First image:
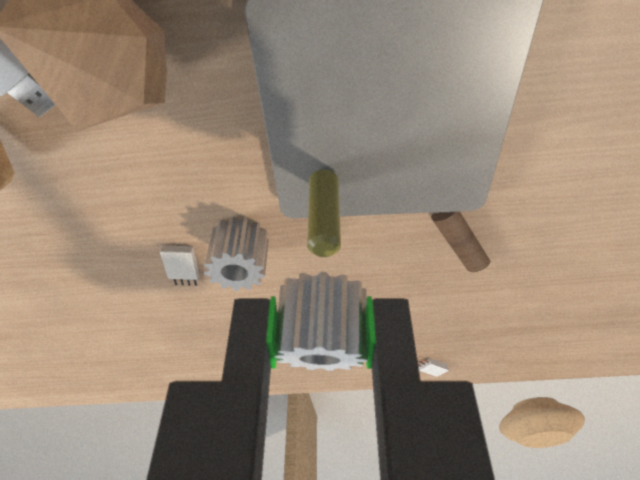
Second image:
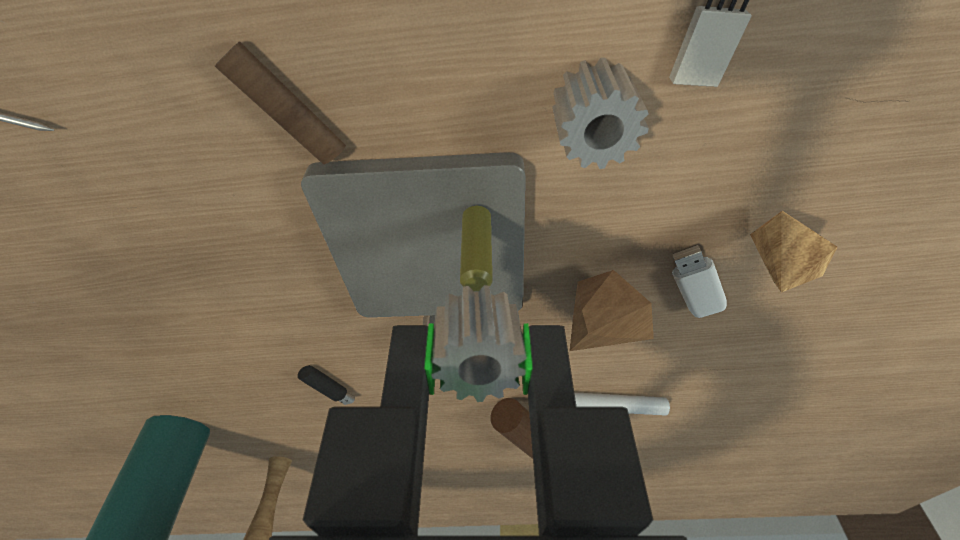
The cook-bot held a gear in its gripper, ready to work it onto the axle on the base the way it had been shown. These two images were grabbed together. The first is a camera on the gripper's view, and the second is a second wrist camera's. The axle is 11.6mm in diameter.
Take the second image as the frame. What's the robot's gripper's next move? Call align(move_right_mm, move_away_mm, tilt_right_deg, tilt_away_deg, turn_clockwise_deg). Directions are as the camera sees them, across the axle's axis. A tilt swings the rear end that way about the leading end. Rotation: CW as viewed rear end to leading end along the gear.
align(-0.2, 1.2, -3, 14, 0)
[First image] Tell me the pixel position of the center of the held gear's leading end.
(323, 289)
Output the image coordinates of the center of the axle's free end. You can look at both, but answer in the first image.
(324, 249)
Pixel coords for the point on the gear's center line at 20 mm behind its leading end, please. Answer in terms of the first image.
(320, 352)
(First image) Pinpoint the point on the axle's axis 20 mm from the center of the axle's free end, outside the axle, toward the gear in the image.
(324, 299)
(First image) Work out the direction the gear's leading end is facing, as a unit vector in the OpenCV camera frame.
[0.05, -0.88, 0.47]
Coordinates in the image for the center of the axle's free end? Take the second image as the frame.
(476, 284)
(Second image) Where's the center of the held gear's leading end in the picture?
(476, 318)
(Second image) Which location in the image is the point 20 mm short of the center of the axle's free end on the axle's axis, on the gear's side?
(475, 332)
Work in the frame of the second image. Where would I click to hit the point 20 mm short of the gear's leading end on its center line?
(479, 364)
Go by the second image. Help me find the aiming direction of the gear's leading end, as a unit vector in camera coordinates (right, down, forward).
[-0.05, -0.57, 0.82]
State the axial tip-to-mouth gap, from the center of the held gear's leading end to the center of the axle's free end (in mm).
16 mm
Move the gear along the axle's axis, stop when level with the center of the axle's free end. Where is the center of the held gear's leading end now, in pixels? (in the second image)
(476, 282)
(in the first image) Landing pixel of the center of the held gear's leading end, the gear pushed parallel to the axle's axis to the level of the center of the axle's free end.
(323, 252)
